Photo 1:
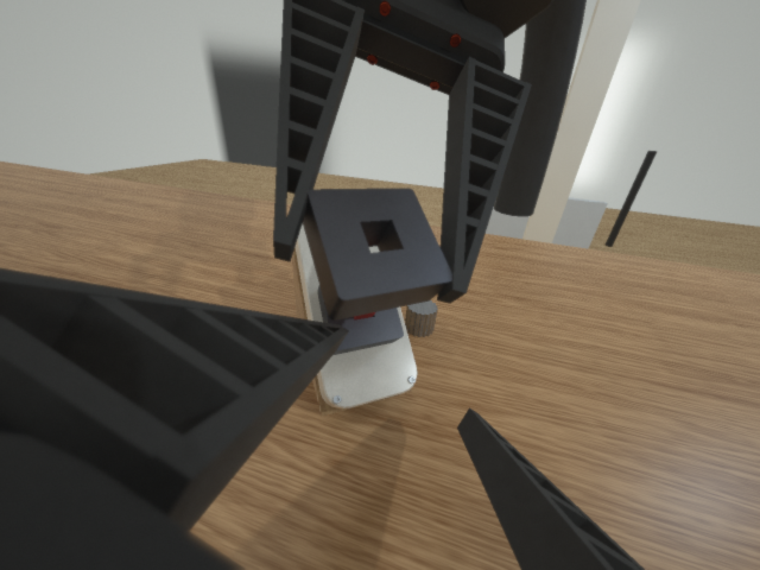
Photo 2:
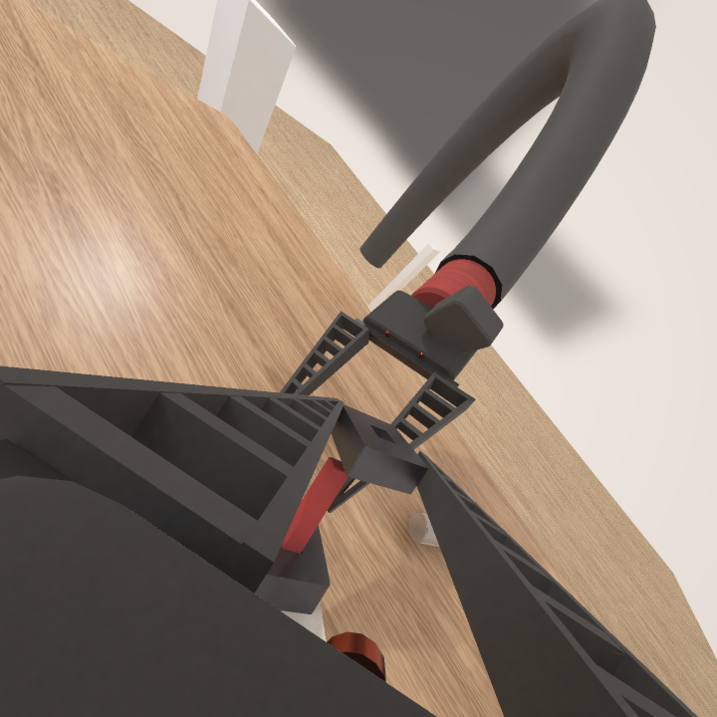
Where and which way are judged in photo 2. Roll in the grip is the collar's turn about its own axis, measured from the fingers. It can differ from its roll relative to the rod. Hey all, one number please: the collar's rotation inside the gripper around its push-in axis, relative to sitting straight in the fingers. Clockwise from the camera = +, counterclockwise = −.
-26°
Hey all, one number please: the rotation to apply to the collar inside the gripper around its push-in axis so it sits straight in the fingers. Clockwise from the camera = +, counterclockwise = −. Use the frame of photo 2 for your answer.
26°
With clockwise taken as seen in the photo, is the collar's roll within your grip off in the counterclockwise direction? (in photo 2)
Yes
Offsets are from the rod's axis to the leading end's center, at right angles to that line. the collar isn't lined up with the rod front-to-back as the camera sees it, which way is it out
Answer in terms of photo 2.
back, away from the camera
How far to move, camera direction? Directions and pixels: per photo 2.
3.9 mm toward the camera.
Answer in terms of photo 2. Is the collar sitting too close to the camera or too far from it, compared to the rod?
Too far
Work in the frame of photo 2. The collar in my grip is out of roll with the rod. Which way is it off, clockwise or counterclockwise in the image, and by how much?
Counterclockwise, by 3°.
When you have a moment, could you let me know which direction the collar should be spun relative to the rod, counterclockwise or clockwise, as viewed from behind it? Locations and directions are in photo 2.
Clockwise
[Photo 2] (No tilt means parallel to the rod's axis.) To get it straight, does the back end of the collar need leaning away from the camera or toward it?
Away from the camera
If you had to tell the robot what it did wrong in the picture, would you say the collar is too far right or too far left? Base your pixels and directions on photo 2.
I'd say it's too far right.
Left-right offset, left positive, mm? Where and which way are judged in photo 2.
-10.2 mm
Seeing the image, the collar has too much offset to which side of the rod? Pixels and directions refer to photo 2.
The right
